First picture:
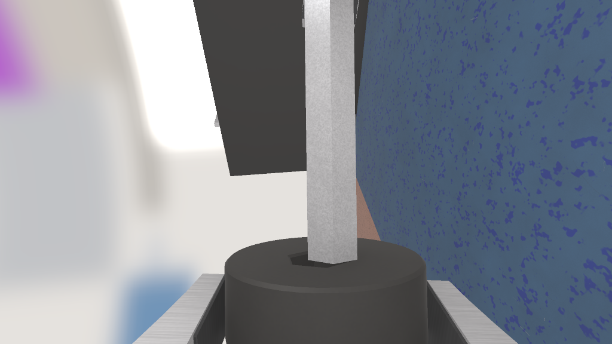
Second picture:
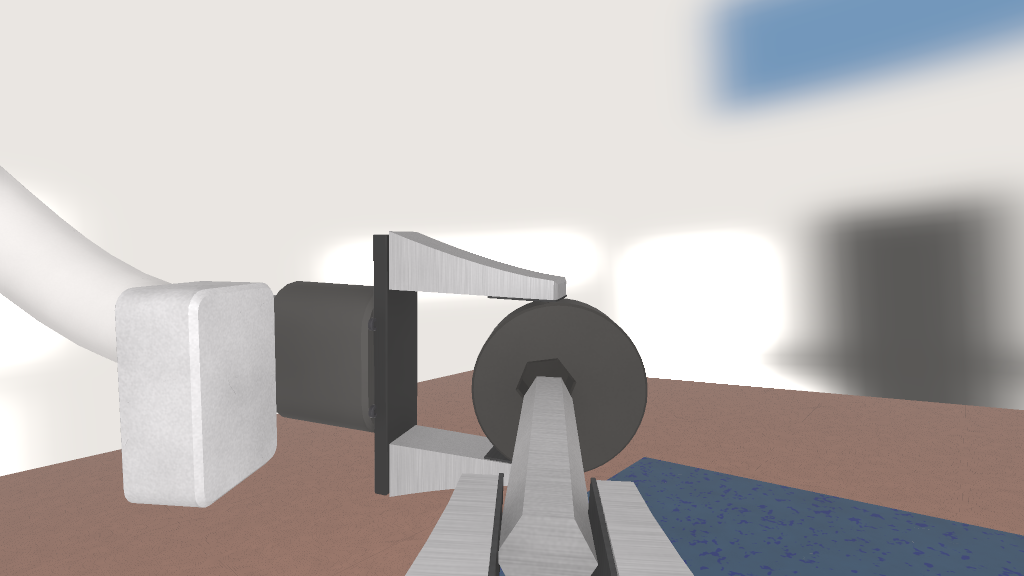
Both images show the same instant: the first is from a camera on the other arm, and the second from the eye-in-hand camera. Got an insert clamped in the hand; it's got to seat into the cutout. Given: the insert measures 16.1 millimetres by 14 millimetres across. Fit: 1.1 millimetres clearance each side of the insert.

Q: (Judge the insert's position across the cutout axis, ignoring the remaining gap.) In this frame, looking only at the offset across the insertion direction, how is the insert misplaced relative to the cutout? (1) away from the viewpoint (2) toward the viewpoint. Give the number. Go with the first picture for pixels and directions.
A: 1

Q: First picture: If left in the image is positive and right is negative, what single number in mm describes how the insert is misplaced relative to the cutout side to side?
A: -3.7 mm

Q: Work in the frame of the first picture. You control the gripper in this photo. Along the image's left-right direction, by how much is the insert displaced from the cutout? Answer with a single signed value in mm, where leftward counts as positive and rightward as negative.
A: -3.7 mm

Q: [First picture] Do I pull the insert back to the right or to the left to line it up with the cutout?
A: left
